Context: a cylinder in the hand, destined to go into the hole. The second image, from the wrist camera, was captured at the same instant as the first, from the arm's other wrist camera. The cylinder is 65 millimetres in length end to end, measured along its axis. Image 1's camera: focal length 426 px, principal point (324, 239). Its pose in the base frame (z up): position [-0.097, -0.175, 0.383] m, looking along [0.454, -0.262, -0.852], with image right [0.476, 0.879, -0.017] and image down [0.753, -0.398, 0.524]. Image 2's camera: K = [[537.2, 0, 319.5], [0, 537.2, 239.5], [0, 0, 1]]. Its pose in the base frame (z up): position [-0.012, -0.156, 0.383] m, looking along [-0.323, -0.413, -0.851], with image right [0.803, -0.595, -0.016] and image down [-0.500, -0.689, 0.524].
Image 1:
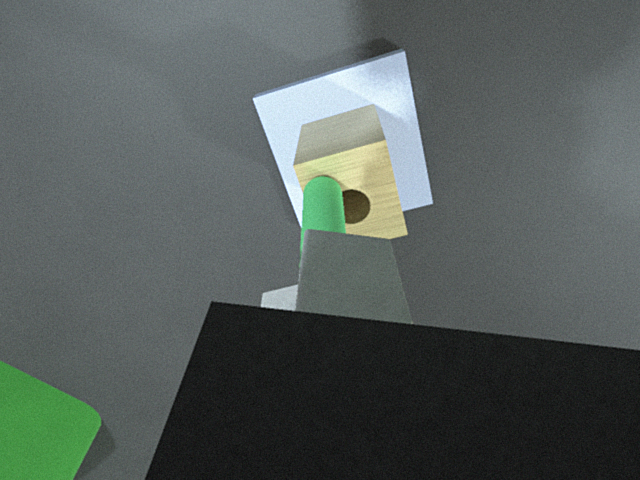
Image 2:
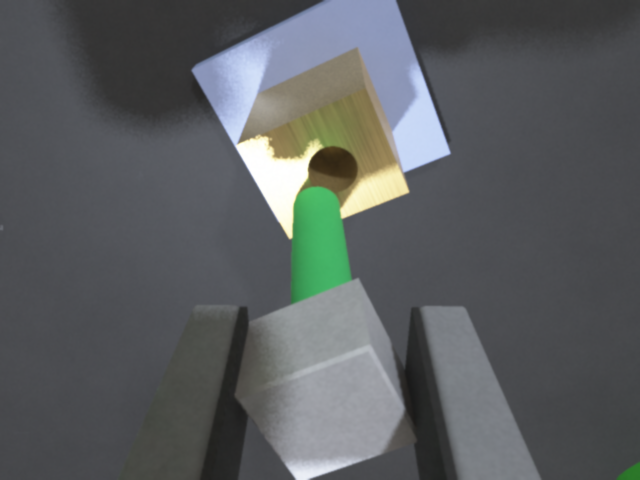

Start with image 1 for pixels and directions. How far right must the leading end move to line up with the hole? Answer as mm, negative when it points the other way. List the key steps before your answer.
Leading end at (322, 194), hole at (351, 207)
Gap along the axis ≈ 1.7 mm
Pushed straight in, it lands at (322, 191)
Its miss has a component of 28.3 px left
Scale that way ≈ 3.34 px/mm
Offset = 28.3 / 3.34 = 8.5 mm
=> 8.5
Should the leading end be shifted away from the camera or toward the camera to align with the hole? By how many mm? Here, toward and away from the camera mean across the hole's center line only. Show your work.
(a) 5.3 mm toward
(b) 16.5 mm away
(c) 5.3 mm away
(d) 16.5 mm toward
Image 1: leading end at (322, 194), hole at (351, 207)
Image 2: leading end at (316, 208), hole at (332, 170)
Let g be the gap along the axis, d the offset away from image 1's camera, and s the offset to the right in image 1
s ≈ -8.5 mm
In image 1 it looks -4.5 mm out along the axis: 0.46 g + 0.89 d + 0.06 s = -4.5
In image 2 it looks -4.0 mm across the axis (right is positive): 0.99 d - 0.15 s = -4.0
Solving: g = 1.6 mm, d = -5.3 mm
=> c
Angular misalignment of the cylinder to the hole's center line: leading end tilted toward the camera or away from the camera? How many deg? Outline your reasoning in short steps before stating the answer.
If it were straight, the cylinder would be seen about 26° from end-on
It's seen about 29° from end-on
Its rear end leans 29 - 26 = 3° away from the camera, so its leading end points toward the camera
=> toward, 3°
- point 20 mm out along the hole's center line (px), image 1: (353, 242)
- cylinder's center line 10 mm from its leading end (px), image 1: (322, 211)
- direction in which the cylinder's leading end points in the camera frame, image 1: [-0.02, -0.57, 0.82]
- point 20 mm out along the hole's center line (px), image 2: (332, 211)
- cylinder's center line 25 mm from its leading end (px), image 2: (320, 263)
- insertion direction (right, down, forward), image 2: [0.02, -0.52, 0.85]
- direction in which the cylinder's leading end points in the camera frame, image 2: [-0.04, -0.49, 0.87]
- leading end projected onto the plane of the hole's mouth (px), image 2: (316, 205)
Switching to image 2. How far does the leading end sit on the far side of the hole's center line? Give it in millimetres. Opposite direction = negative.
9.3
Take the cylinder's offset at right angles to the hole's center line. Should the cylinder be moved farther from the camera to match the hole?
No
